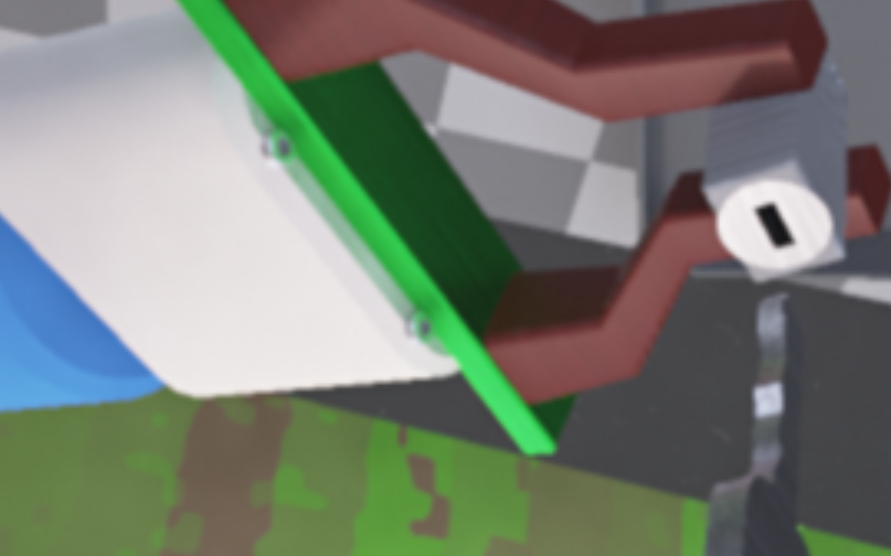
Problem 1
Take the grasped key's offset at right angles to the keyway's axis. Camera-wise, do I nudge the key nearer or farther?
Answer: farther
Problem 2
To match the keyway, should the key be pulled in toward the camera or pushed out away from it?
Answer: Pushed out
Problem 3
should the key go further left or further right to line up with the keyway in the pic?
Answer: further left
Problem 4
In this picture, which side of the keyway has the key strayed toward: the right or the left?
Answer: It has strayed toward the right.
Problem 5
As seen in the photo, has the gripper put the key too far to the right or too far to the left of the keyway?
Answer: It has put it too far to the right.
